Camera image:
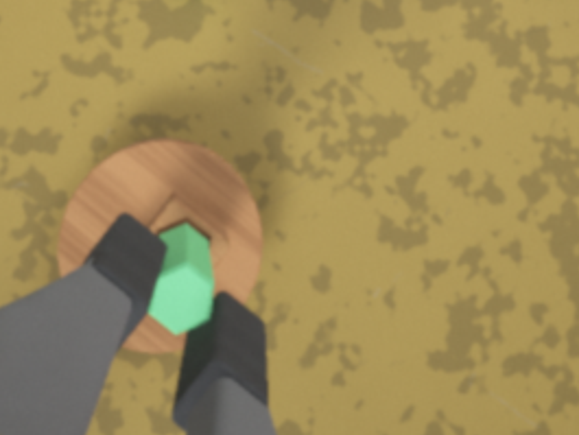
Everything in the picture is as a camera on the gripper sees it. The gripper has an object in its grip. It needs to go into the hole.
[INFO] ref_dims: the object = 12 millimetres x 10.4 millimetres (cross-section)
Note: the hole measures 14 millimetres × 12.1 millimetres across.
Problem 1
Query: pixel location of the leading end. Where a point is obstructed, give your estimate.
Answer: (181, 251)
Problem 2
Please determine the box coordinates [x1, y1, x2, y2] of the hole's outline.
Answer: [152, 218, 211, 281]
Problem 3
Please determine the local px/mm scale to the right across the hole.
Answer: 4.6
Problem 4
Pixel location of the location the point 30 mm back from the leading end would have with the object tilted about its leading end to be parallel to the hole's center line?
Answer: (180, 284)
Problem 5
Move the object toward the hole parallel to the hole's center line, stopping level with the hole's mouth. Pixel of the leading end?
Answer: (181, 250)
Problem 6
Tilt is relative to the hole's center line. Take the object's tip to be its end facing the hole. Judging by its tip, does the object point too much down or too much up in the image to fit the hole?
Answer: up
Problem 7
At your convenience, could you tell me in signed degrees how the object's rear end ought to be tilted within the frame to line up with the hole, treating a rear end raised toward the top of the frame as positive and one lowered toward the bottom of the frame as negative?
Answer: +2°
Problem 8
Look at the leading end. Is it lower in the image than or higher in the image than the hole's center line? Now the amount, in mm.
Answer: lower, 0.1 mm
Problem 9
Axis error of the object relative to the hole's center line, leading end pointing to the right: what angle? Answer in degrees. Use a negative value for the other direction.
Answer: 0
